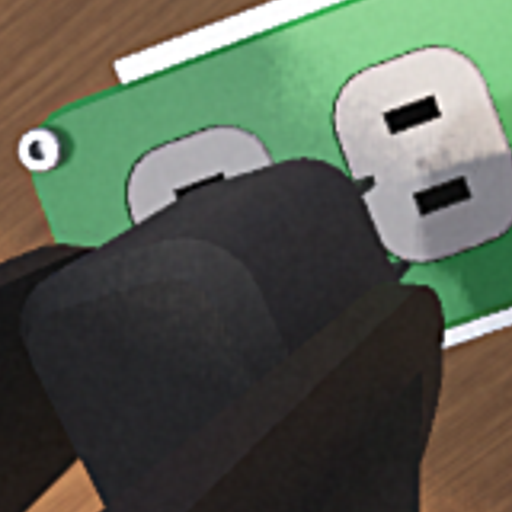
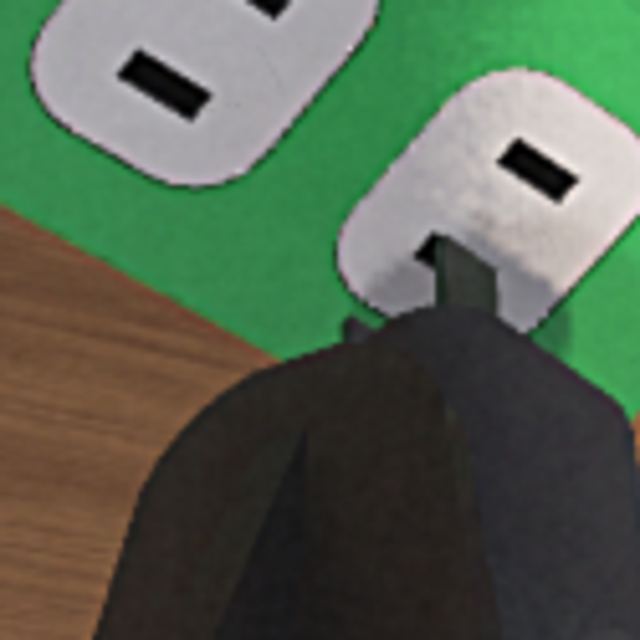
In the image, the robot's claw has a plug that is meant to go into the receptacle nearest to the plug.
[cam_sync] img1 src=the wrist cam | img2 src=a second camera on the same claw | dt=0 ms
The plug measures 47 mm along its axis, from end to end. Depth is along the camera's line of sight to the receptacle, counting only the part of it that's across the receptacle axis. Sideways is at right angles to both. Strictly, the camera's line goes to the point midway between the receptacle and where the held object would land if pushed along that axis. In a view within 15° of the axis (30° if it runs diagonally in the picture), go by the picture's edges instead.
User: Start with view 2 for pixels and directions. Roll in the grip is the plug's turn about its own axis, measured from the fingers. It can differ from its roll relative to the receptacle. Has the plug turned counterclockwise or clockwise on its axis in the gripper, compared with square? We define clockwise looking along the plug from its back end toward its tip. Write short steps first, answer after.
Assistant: Across its tip, its midline runs from (392, 276) to (443, 311)
Square in the fingers, that would run from (403, 269) to (431, 317)
So it's rolled about 24° counterclockwise
Final answer: counterclockwise
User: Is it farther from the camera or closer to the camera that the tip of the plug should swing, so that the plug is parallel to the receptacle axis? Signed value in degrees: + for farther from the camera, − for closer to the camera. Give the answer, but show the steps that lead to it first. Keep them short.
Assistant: Tip at (417, 293)
10 mm back along its center line: (417, 371)
If it were straight, that would be at (433, 362)
The difference has a component of 6.0 px farther from the camera
At about 9.34 px/mm, that's 6.0 / 9.34 = 0.6 mm
Its back end leans asin(0.6 / 10) = 3° that way, so its tip points closer to the camera
Final answer: 3
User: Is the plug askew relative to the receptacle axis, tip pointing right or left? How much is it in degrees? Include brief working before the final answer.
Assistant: Tip at (417, 293)
10 mm back along its center line: (417, 371)
If it were straight, that would be at (433, 362)
The difference has a component of 18.1 px left
At about 11.67 px/mm, that's 18.1 / 11.67 = 1.6 mm
Its back end leans asin(1.6 / 10) = 9° that way, so its tip points right
Final answer: right, 9 deg
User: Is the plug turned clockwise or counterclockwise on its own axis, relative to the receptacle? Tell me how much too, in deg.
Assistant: clockwise, 3 deg
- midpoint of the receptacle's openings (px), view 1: (427, 155)
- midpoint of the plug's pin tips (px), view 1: (372, 226)
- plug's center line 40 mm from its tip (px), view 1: (205, 381)
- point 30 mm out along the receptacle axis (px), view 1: (327, 196)
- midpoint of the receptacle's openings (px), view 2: (496, 217)
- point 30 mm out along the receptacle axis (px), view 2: (562, 419)
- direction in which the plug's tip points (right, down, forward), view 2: [-0.03, -0.49, 0.87]
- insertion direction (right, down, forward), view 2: [-0.17, -0.40, 0.90]
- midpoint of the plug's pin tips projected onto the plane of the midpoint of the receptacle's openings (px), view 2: (403, 233)
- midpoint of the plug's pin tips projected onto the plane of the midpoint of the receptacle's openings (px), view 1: (402, 211)
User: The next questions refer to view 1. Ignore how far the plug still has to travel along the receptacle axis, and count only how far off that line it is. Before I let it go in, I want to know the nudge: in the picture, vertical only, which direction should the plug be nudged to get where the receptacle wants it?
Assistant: Up
